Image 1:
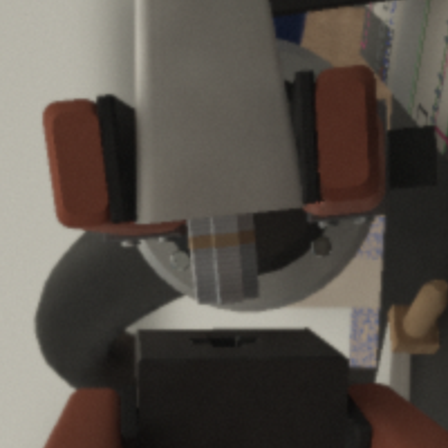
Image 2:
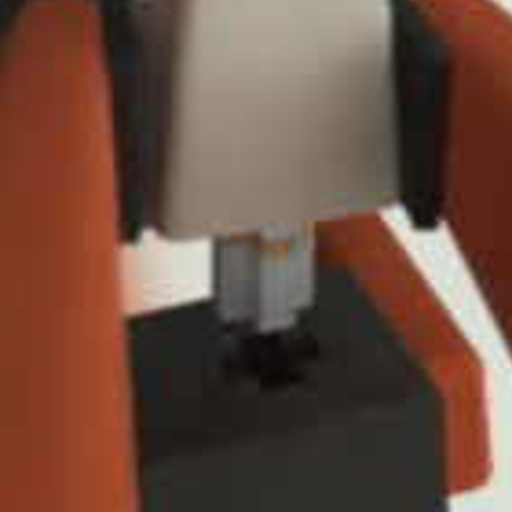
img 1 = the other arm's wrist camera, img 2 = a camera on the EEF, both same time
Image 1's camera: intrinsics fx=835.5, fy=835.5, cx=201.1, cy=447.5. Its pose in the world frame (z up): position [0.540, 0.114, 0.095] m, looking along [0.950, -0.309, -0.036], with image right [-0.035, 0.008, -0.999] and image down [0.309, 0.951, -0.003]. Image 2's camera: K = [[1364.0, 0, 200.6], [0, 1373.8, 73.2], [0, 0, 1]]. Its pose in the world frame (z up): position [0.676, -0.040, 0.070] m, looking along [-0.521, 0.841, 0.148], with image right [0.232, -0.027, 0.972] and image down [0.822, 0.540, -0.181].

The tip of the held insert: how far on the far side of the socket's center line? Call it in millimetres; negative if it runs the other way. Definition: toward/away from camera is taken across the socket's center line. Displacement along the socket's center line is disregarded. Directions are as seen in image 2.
0

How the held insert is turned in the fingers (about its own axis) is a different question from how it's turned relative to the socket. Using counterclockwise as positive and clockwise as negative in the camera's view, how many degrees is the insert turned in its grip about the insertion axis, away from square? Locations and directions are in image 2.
+12.8°

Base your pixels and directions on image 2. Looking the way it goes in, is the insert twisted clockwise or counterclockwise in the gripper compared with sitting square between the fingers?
It's twisted counterclockwise in the gripper.

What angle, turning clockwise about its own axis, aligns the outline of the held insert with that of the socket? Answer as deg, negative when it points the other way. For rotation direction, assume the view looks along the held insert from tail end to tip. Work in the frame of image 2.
+2.8
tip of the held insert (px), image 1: (227, 300)
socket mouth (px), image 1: (225, 340)
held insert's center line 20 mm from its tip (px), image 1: (212, 132)
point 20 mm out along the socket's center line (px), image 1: (227, 176)
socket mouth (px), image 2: (266, 356)
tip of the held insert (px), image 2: (260, 304)
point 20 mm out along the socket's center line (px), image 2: (245, 139)
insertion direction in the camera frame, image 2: [0.10, 0.92, 0.38]
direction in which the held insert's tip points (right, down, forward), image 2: [0.00, 0.92, 0.39]
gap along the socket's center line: 5 mm
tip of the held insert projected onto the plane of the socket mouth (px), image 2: (265, 356)
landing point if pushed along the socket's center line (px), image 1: (226, 340)

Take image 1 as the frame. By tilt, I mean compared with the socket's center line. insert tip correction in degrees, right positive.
-5.9

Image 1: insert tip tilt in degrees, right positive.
5.9
